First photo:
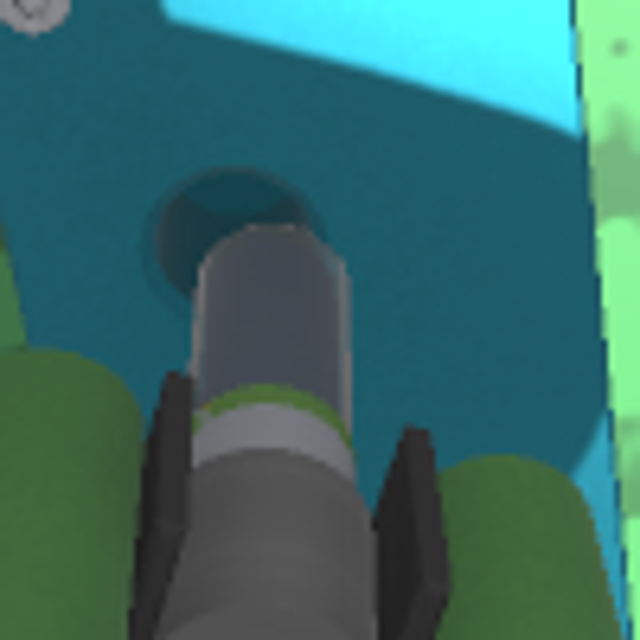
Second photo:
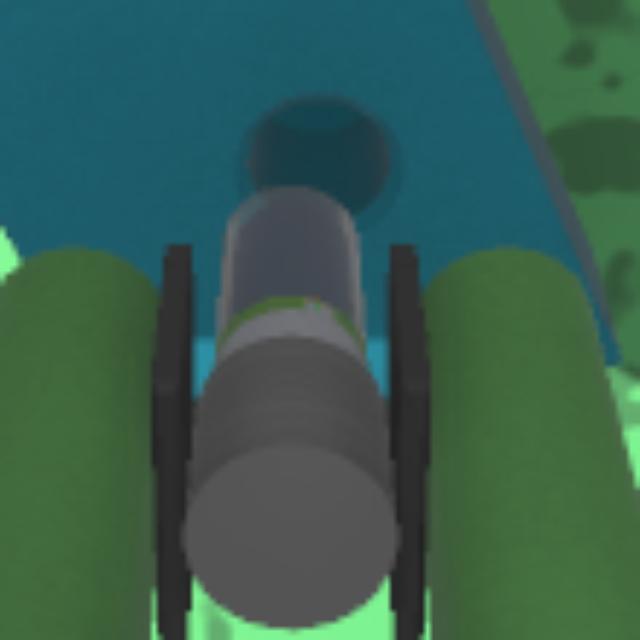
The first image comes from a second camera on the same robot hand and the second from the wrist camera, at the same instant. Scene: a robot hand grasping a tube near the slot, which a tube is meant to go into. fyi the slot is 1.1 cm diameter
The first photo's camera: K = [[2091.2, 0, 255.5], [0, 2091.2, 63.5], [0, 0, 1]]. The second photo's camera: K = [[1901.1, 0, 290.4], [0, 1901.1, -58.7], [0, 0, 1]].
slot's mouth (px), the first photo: [233, 251]
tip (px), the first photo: [273, 280]
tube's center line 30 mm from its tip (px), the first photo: [263, 597]
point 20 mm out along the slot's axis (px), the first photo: [230, 407]
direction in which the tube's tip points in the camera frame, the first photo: [0.02, -0.47, 0.88]
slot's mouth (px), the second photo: [319, 170]
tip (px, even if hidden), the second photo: [291, 241]
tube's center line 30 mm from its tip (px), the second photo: [290, 468]
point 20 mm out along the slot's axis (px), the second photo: [323, 318]
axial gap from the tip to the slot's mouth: 6.9 mm
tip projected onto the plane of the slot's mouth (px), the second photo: [291, 194]
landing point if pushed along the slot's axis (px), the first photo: [272, 232]
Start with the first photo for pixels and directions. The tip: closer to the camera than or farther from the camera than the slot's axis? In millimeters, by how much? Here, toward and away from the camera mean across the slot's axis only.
closer, 1.5 mm
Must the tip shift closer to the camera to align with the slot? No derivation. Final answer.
no
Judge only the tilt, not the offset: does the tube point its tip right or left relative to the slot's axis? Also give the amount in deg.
right, 1 degree
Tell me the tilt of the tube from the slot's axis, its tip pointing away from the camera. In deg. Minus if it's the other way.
-5
